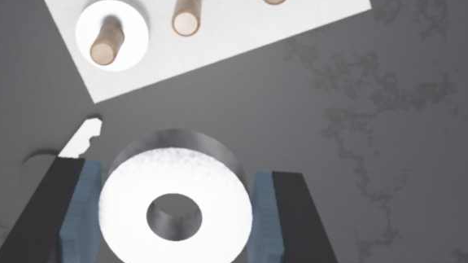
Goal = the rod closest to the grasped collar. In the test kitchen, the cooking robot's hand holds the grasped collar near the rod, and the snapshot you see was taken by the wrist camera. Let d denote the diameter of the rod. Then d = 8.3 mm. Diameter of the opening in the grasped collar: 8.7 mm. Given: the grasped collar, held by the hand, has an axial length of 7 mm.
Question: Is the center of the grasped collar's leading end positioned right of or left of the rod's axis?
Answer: Right

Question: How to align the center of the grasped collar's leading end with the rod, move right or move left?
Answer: Left

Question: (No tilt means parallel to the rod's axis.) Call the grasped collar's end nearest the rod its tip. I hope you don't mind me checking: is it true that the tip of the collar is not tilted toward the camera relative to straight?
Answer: Yes

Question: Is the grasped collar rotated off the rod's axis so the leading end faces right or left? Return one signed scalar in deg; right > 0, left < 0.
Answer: 1

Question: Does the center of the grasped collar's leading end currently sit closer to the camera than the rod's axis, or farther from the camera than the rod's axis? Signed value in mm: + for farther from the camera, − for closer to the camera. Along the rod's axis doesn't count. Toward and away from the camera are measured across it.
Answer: 5.8

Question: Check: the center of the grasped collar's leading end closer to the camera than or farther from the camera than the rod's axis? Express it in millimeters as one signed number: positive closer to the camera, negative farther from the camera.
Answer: -5.8

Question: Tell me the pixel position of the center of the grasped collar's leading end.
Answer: (177, 193)

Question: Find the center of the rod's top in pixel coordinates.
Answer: (185, 23)

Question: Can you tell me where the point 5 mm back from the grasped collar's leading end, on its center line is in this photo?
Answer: (175, 209)

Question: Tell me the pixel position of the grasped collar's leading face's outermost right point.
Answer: (248, 203)

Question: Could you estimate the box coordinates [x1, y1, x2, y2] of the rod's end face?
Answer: [174, 12, 197, 34]

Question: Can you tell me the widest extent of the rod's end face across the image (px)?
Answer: 23 px

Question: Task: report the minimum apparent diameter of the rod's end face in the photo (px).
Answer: 22 px

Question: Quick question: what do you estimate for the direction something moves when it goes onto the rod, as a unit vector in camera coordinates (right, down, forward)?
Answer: [0.08, -0.44, 0.90]

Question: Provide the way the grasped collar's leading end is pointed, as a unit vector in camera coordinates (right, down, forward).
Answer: [0.08, -0.38, 0.92]

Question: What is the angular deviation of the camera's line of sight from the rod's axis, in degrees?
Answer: 16 degrees

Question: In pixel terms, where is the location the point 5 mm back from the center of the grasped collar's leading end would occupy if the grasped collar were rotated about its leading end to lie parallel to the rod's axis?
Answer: (175, 211)

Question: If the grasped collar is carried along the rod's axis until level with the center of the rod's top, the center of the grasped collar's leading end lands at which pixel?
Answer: (192, 44)
